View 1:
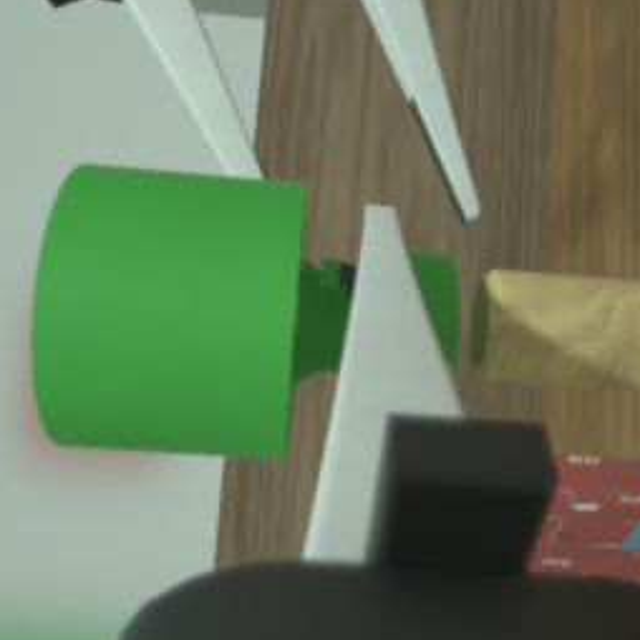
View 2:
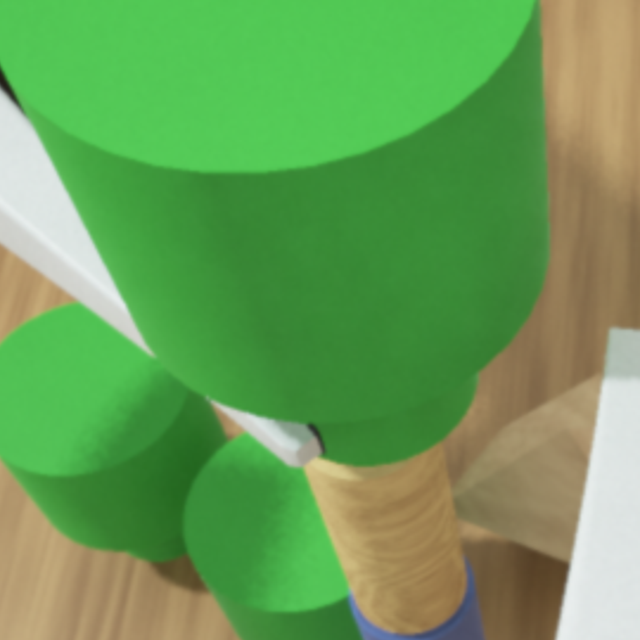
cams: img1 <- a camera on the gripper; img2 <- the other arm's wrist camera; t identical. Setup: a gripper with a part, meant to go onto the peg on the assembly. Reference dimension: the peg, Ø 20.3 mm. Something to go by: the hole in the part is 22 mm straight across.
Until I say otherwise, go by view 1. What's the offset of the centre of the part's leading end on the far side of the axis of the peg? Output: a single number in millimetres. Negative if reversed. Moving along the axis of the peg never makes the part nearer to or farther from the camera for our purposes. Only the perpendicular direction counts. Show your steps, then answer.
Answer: View 1: leading end at (444, 332), peg at (478, 324)
View 2: leading end at (372, 376), peg at (361, 410)
Let g be the gap along the axis, d the offset away from view 1's camera, and s the offset downward in view 1
s ≈ 2.0 mm
In view 1 it looks 6.2 mm out along the axis: 0.98 g + 0.21 d = 6.2
In view 2 it looks 2.7 mm across the axis (right is positive): 0.88 d + 0.48 s = 2.7
Solving: g = 5.9 mm, d = 2.0 mm
=> 2.0
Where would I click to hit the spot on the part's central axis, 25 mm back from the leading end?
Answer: (308, 322)
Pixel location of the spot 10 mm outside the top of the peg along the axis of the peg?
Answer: (424, 319)
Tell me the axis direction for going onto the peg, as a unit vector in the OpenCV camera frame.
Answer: [0.99, 0.08, 0.08]
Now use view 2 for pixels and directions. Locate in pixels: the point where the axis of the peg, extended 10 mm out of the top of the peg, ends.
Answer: (349, 369)
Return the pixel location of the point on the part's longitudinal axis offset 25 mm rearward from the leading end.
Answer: (341, 257)
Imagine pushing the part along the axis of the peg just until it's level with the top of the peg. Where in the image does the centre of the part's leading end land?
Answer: (379, 400)
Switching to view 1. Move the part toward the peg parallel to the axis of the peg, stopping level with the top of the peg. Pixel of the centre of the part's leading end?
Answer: (475, 334)
